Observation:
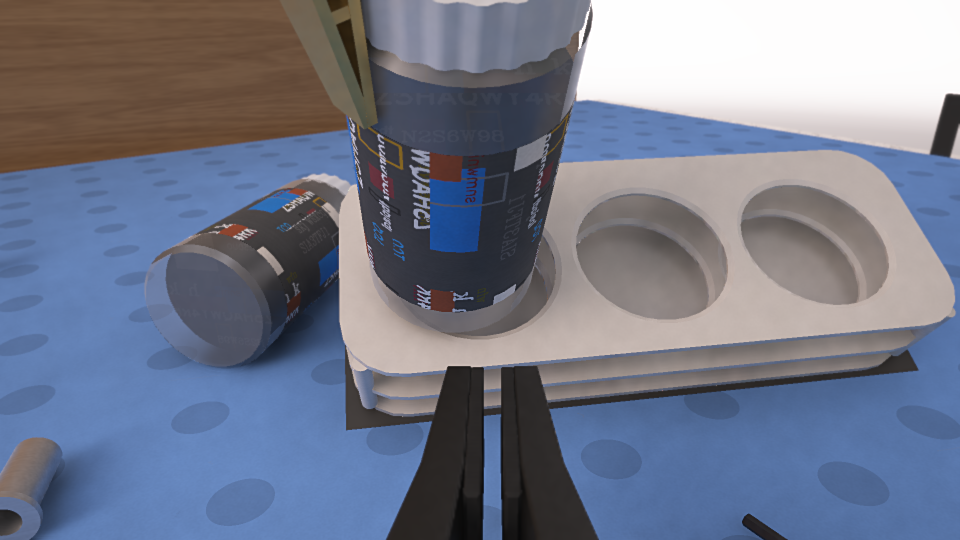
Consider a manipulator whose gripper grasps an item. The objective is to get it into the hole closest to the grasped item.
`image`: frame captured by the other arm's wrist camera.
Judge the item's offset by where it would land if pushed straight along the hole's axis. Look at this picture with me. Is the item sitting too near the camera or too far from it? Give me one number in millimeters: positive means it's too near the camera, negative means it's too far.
+3 mm
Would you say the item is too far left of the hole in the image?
Yes
